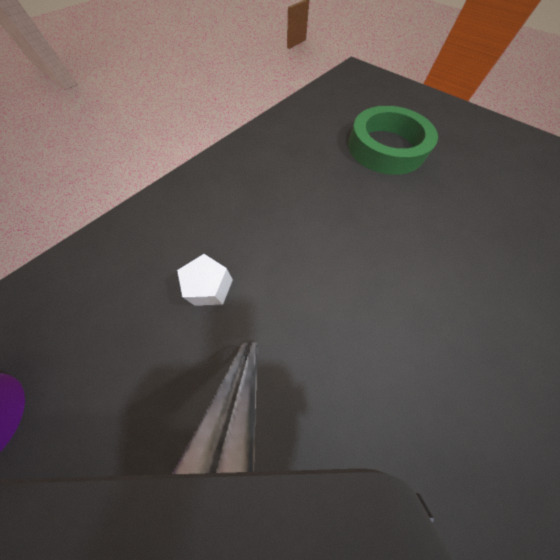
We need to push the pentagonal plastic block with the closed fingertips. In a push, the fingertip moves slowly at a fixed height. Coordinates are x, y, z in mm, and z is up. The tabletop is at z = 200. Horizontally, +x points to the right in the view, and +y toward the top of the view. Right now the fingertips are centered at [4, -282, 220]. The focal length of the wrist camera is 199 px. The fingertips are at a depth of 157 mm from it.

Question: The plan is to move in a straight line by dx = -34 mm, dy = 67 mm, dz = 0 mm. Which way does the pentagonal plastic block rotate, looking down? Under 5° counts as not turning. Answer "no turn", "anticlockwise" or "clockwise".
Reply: anticlockwise

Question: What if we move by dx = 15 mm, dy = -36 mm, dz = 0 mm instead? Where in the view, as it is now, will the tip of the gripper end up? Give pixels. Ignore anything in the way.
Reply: [268, 396]
